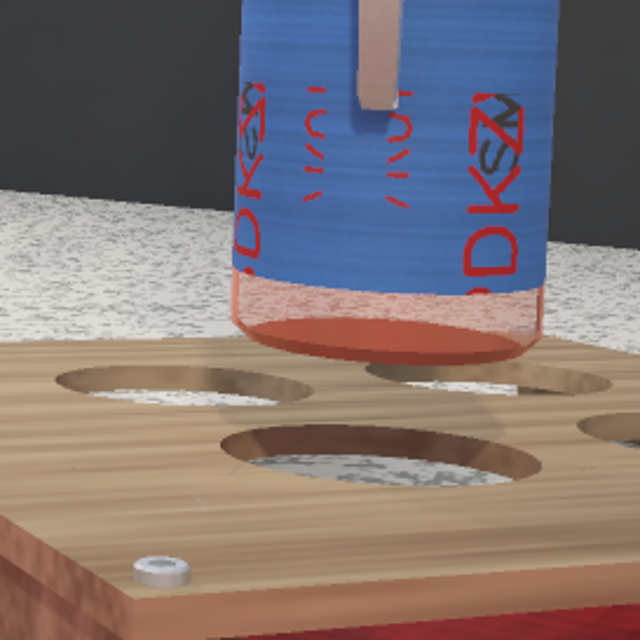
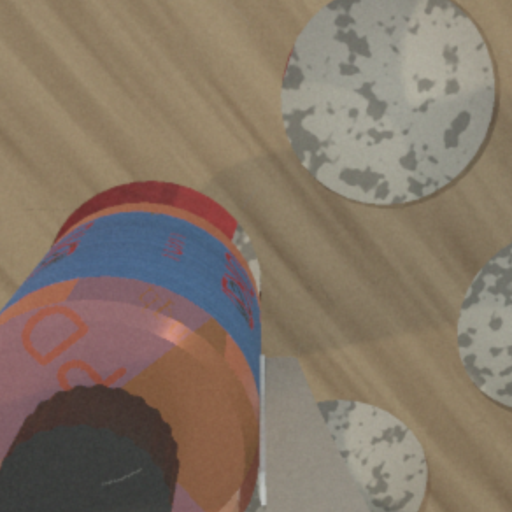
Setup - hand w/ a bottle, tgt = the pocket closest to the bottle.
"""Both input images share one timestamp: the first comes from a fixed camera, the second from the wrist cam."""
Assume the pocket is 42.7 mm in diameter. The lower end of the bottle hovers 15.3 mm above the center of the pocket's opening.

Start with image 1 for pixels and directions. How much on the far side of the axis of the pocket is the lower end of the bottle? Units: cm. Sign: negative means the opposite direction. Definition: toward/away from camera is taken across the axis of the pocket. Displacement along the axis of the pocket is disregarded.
0.00

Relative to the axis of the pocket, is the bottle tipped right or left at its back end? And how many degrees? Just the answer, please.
0 degrees

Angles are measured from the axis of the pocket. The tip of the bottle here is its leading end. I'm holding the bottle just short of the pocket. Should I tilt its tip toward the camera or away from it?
Toward the camera.

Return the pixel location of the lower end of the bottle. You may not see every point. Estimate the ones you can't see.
(383, 339)

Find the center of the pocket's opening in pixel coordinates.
(378, 452)

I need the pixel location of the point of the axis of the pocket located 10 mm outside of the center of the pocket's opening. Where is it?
(381, 379)

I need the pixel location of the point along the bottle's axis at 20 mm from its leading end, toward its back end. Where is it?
(389, 192)

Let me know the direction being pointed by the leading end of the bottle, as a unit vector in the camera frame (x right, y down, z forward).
[-0.03, 1.00, 0.06]

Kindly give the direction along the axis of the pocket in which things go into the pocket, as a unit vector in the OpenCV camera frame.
[-0.03, 1.00, 0.02]

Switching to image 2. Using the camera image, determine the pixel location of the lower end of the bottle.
(149, 310)

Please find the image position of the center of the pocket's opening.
(154, 287)

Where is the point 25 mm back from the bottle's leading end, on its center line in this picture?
(132, 358)

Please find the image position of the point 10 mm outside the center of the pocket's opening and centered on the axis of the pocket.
(151, 301)

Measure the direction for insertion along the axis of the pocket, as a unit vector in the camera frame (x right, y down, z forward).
[-0.10, -0.33, 0.94]

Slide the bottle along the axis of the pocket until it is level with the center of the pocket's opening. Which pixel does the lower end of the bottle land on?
(154, 287)

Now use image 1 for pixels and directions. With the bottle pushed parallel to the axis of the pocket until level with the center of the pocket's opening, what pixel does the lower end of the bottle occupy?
(379, 452)

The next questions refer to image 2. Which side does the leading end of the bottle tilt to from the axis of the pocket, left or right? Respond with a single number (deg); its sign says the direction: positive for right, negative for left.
2

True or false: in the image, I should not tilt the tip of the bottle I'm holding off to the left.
False
